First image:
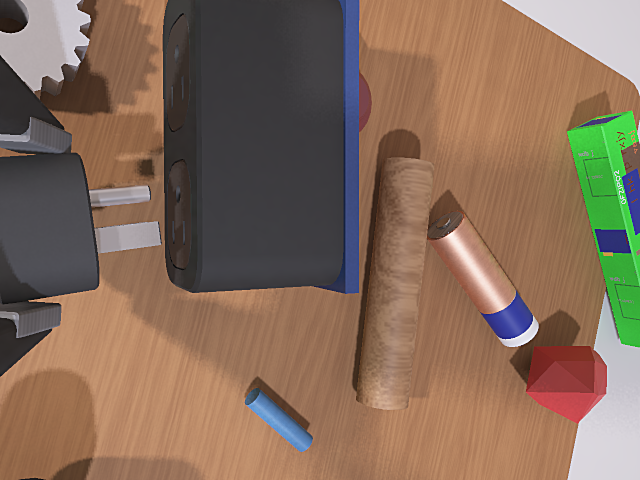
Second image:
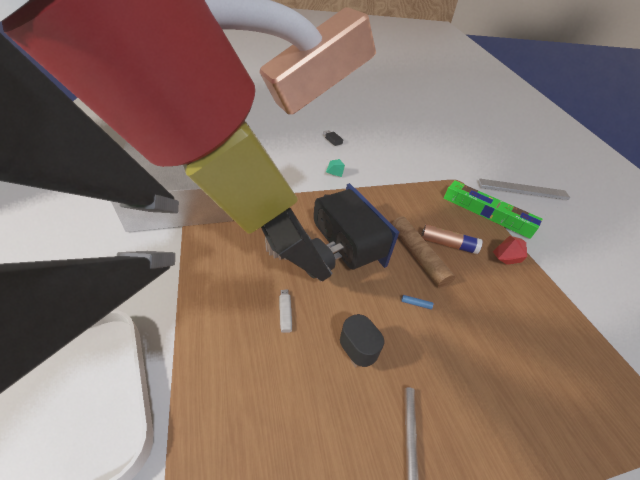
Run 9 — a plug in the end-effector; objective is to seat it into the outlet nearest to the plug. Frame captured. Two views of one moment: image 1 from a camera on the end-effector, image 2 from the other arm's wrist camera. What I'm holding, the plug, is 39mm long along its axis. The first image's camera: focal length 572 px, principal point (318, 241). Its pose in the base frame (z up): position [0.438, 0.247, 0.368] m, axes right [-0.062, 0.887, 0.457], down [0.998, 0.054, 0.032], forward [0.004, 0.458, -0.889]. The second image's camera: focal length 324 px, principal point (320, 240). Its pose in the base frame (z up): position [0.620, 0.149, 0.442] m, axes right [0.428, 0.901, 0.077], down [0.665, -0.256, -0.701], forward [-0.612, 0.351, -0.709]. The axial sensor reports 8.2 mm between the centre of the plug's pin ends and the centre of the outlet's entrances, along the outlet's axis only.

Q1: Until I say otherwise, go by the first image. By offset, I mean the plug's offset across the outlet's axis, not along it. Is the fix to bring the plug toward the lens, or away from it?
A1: Away from the lens, 4.4 mm.
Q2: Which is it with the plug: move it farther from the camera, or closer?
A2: Move it farther from the camera, 4.4 mm.
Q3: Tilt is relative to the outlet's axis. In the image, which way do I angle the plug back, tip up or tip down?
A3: Tip down
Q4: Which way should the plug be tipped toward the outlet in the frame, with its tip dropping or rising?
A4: dropping
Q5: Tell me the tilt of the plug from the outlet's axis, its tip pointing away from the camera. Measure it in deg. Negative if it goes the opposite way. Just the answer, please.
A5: +1
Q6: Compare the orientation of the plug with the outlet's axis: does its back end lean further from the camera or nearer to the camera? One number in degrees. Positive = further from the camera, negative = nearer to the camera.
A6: -1
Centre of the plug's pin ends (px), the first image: (152, 214)
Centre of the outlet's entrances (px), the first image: (178, 214)
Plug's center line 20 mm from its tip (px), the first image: (74, 222)
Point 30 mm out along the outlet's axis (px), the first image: (64, 214)
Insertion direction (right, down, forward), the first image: [0.89, -0.02, 0.46]
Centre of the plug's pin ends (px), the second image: (337, 246)
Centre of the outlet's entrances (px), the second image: (344, 247)
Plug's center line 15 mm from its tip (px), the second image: (326, 252)
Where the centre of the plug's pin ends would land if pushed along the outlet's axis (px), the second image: (344, 244)
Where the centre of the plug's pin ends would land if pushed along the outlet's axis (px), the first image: (182, 214)
